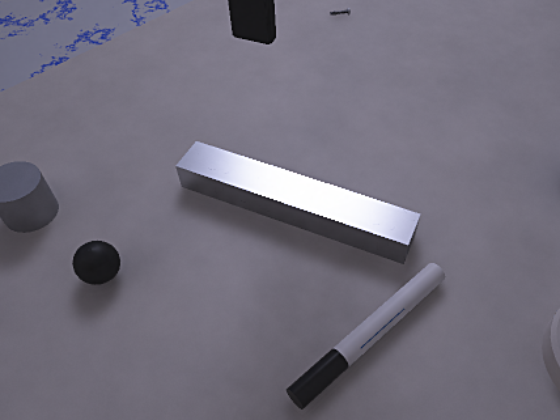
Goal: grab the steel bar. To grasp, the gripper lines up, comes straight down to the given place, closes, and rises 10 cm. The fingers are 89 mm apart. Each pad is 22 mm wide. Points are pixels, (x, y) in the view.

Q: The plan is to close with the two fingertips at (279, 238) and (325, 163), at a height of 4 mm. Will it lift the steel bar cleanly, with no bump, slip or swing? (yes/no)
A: yes
